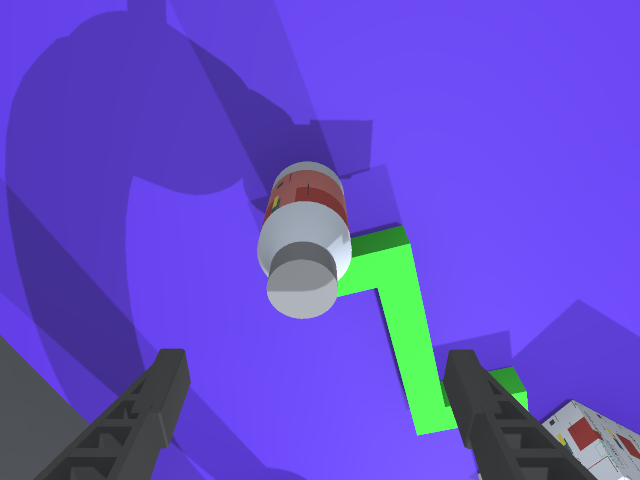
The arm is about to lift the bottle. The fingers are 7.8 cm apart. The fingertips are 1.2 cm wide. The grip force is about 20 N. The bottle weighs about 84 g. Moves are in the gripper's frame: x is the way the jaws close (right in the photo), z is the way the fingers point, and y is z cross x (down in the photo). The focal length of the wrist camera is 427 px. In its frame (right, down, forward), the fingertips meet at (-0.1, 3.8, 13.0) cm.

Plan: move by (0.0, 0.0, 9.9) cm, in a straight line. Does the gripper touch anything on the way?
No.

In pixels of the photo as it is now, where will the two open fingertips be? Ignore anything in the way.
(241, 223) and (394, 224)

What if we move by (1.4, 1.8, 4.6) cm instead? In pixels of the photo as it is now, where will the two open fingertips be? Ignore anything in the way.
(256, 318) and (442, 318)

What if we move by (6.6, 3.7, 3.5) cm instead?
(380, 371) and (566, 371)

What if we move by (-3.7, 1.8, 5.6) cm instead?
(144, 302) and (322, 303)

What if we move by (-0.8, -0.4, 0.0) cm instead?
(158, 356) and (419, 356)

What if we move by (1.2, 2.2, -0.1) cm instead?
(232, 418) and (472, 418)

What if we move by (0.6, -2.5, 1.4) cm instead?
(209, 269) and (464, 270)

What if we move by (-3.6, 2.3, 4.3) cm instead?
(137, 330) and (324, 331)
